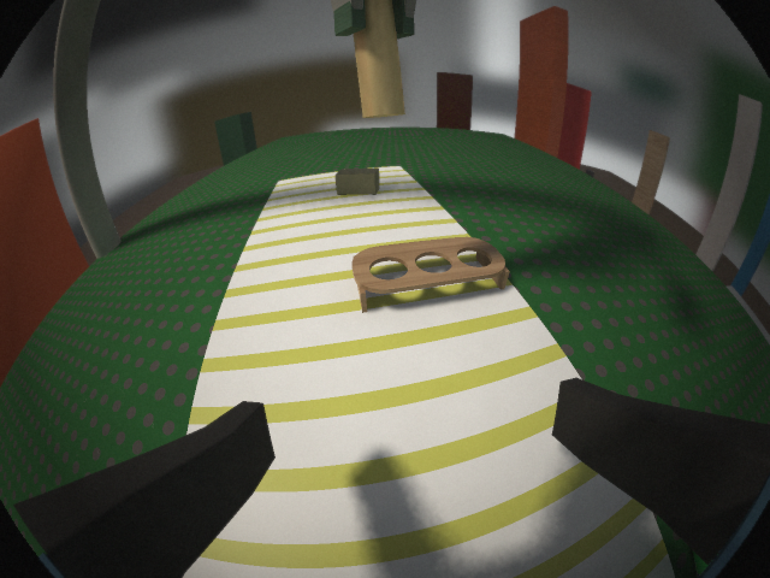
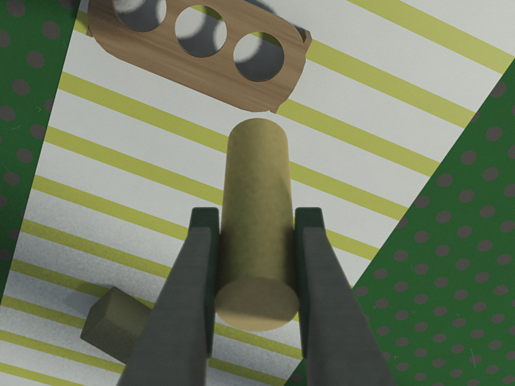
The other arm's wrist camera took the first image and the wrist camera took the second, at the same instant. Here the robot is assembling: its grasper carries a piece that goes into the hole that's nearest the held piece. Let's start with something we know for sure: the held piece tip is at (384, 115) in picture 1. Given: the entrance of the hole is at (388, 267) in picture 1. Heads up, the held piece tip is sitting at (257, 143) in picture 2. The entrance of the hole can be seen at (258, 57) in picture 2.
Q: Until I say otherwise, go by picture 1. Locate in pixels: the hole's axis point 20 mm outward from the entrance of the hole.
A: (387, 238)
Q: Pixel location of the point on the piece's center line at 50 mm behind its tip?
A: (373, 21)
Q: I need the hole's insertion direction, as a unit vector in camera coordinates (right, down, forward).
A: [0.03, 0.77, 0.64]
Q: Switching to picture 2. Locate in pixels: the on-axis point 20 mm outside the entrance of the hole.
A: (258, 72)
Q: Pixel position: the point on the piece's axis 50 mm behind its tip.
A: (256, 253)
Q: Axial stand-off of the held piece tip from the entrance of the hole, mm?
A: 86.6 mm
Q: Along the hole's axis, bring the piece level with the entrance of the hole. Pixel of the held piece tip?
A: (257, 59)
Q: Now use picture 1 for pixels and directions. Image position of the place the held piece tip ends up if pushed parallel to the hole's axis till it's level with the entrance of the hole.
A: (388, 266)
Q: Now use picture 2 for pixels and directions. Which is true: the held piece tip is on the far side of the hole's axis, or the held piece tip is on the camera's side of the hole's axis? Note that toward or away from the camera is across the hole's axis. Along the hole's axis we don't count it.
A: far side
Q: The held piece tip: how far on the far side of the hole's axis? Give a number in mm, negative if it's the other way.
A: 0.8
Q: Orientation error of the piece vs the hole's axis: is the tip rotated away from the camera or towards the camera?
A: towards
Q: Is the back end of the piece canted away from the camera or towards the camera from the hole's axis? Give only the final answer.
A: away
